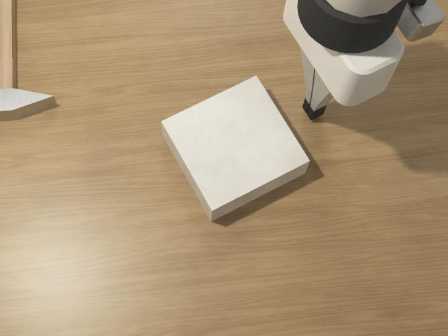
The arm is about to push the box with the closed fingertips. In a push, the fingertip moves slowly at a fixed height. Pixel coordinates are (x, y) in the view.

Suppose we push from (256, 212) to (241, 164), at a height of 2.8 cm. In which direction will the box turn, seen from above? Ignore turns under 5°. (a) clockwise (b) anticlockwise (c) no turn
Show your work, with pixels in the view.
In the view, it goes mostly up.
The center of mass is at (233, 147). Projected to the push's height, it's at (234, 142).
The push's line passes through the center of mass.
Pushing up, through the center of mass, slides it with almost no turn.
Answer: c
